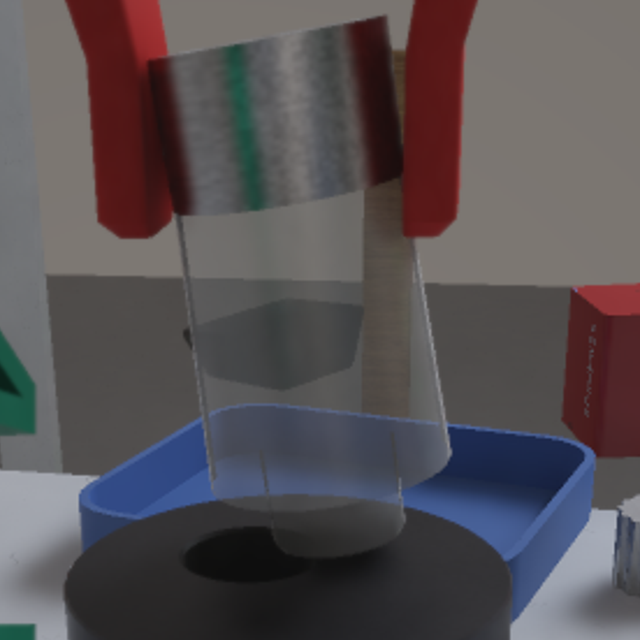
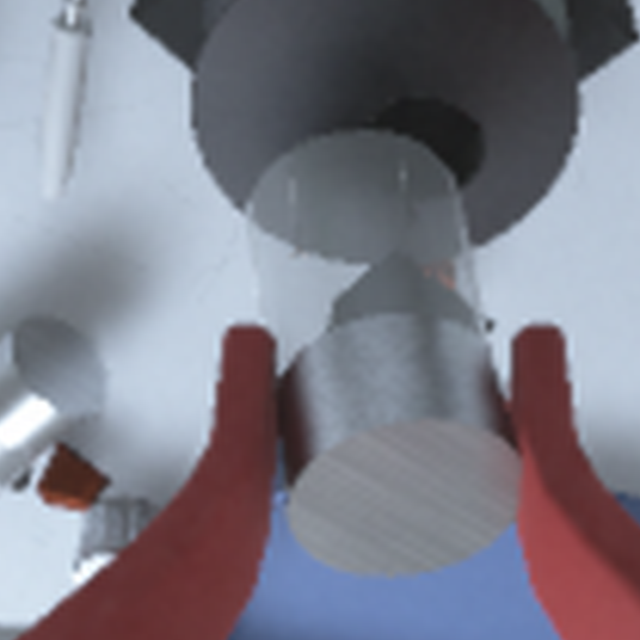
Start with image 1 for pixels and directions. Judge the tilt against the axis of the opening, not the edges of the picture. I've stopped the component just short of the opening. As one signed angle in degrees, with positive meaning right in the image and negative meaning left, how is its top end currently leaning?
-7.9°
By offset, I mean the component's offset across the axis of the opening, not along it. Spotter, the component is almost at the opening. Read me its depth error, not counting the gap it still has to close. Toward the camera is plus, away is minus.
-2.7 mm
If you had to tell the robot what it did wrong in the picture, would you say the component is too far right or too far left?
I'd say it's too far right.
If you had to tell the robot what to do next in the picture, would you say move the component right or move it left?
I'd say move it left.
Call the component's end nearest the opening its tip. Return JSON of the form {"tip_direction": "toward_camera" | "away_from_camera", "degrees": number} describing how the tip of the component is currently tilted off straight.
{"tip_direction": "toward_camera", "degrees": 2.0}
